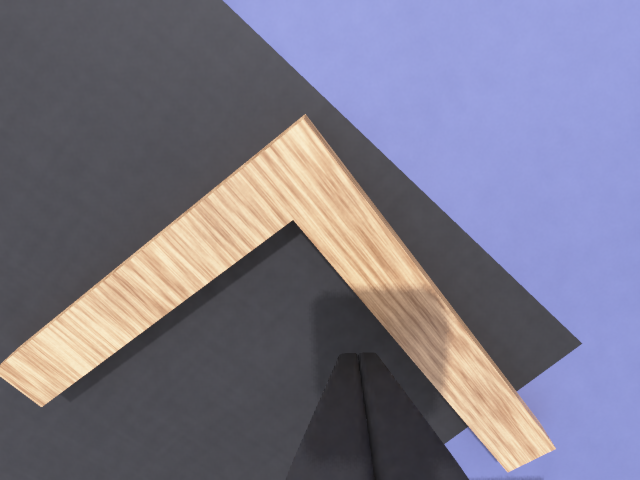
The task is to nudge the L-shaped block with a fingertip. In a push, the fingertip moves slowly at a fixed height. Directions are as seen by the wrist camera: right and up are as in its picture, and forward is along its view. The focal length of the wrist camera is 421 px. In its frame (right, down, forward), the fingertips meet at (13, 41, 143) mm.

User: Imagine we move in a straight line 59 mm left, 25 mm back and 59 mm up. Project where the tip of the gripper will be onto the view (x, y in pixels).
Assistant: (156, 176)

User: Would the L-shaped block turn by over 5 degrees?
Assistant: No
